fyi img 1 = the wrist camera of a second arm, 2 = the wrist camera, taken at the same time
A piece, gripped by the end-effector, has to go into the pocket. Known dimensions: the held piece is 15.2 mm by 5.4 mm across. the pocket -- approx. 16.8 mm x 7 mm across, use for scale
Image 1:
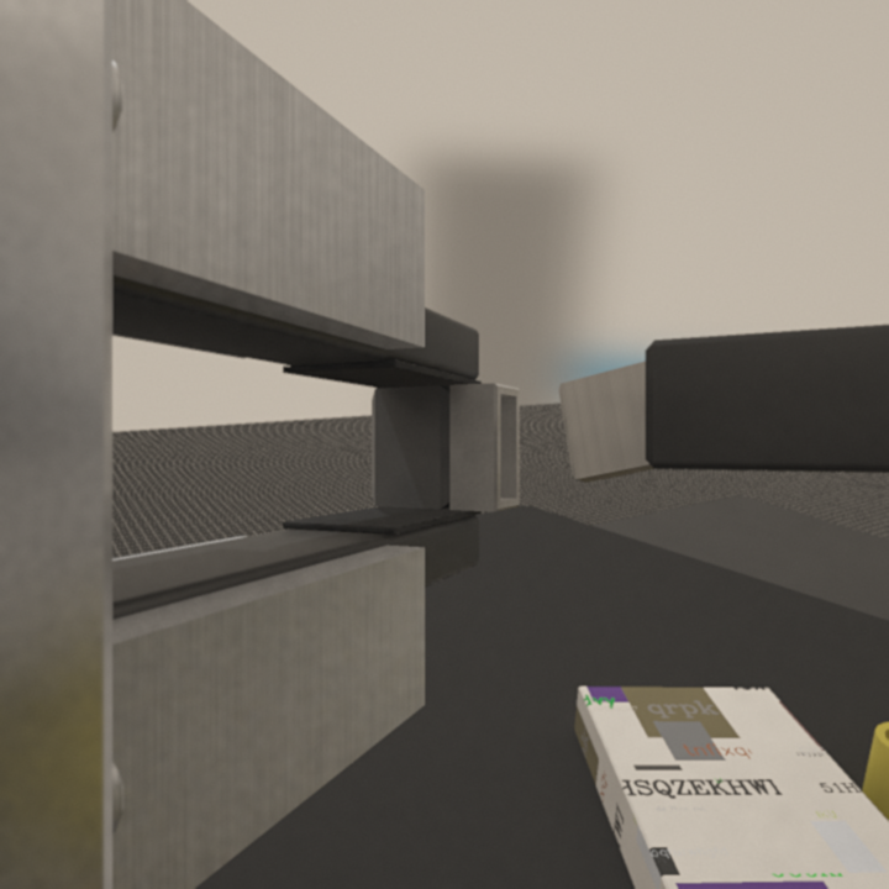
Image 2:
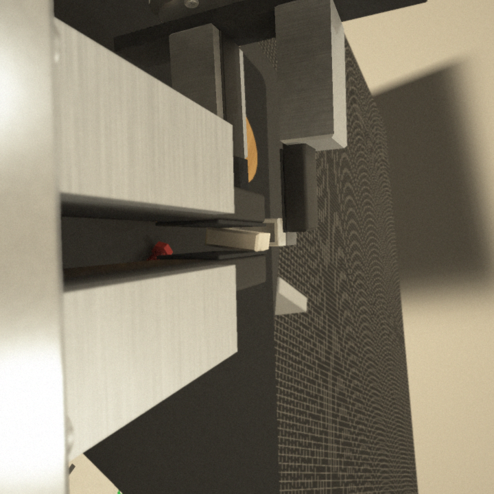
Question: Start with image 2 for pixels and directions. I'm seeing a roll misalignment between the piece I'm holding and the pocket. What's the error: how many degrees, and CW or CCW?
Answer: 8° CW
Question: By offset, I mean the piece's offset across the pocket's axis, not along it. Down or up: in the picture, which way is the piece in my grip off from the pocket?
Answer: down
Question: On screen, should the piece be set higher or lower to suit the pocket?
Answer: higher
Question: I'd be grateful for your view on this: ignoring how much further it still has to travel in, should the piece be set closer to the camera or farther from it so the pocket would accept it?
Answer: farther
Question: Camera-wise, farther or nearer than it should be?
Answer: Nearer
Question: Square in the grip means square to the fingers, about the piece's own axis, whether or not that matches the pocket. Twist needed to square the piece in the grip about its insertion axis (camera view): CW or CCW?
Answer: CCW
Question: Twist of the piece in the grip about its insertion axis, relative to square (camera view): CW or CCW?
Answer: CW
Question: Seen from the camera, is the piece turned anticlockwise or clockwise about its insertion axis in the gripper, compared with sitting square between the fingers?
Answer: Clockwise
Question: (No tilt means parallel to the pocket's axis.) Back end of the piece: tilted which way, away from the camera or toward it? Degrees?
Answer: Toward the camera, 12°
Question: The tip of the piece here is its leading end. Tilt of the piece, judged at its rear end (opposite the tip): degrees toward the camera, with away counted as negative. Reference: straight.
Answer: 12°
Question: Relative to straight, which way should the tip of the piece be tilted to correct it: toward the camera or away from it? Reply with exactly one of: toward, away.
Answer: toward
